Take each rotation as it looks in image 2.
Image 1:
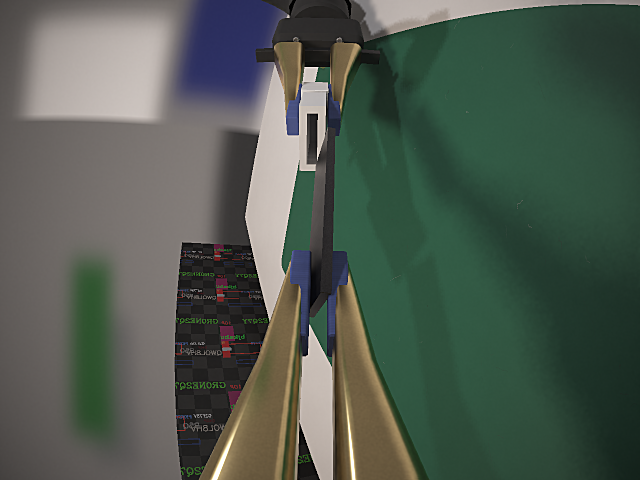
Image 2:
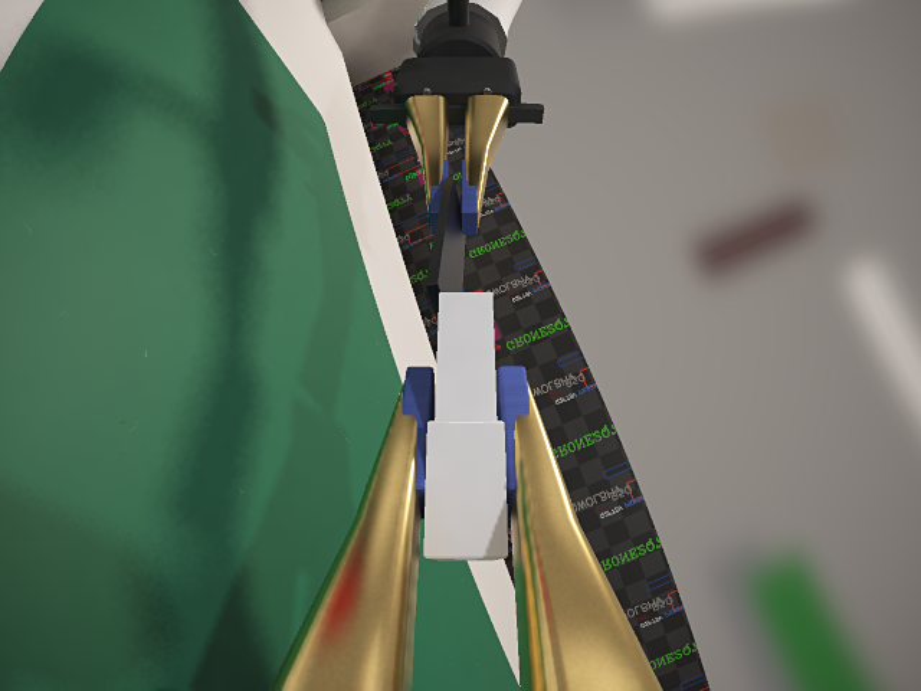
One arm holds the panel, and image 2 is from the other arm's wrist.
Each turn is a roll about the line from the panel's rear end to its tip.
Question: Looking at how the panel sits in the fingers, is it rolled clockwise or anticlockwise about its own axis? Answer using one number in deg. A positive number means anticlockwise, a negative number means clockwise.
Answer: 12
